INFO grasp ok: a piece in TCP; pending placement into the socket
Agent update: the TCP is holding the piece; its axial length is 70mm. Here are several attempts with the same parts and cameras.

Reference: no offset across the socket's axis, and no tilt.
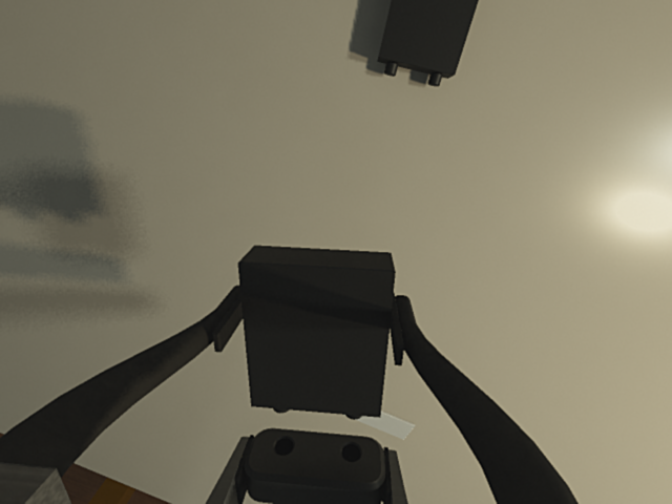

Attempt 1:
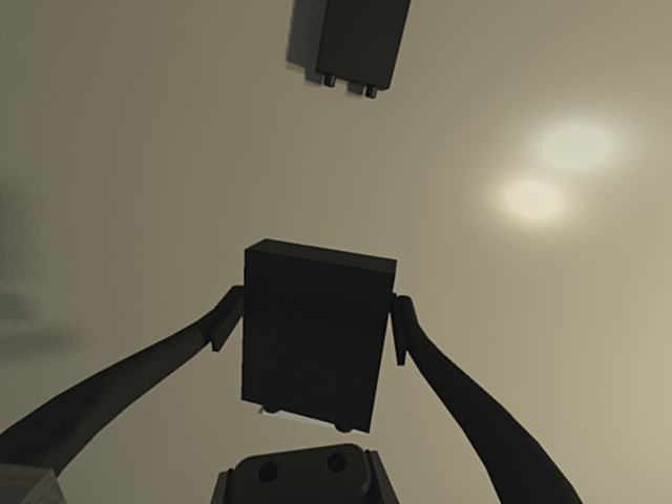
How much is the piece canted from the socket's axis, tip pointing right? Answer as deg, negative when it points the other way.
-5

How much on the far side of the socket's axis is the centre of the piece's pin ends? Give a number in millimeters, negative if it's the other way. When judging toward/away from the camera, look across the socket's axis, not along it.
-1

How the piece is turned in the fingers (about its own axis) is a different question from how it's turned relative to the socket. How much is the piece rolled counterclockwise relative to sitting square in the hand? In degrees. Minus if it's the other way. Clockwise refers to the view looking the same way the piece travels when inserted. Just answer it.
-8
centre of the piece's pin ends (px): (307, 416)

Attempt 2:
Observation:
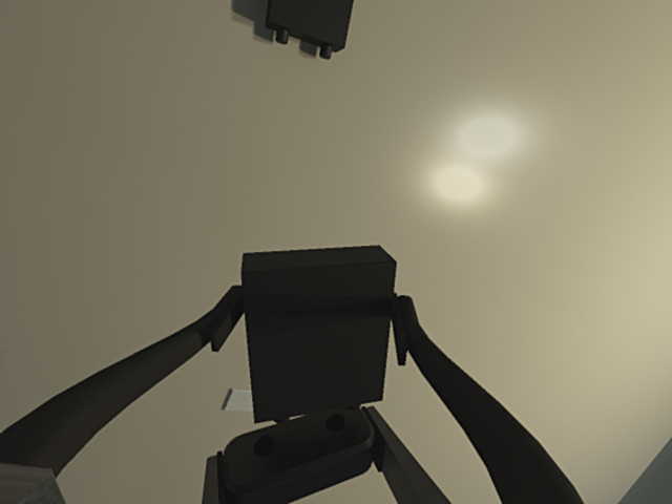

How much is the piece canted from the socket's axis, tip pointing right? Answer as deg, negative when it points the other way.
0

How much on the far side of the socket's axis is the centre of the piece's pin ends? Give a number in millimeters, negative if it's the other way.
+5

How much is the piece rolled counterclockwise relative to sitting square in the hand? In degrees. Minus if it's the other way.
+18
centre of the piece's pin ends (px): (317, 409)

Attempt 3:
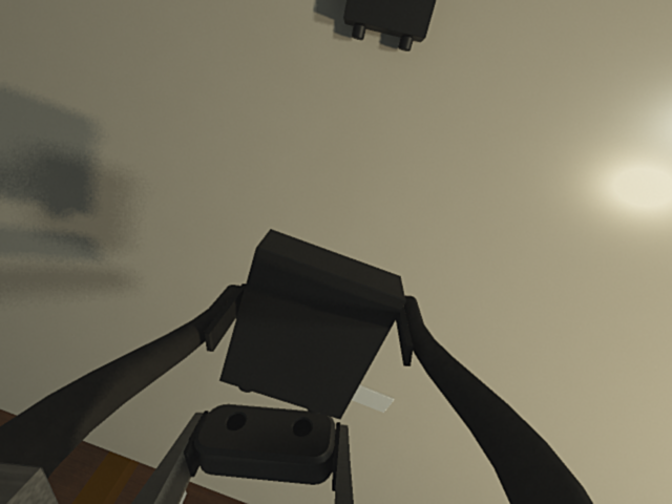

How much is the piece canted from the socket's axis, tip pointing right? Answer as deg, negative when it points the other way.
-18

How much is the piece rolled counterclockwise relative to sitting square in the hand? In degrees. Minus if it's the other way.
0
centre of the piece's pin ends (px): (280, 396)
